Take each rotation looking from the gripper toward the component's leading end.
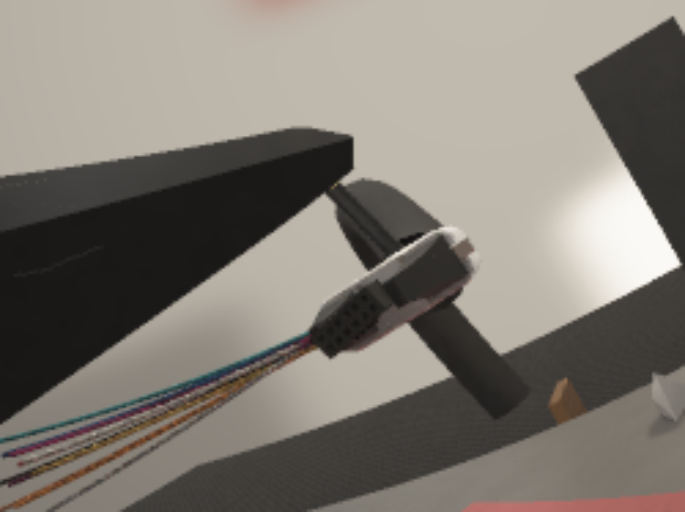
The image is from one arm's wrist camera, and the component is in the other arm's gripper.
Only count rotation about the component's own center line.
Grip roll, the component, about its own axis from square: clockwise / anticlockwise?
Clockwise
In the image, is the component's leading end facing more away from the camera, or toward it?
Toward
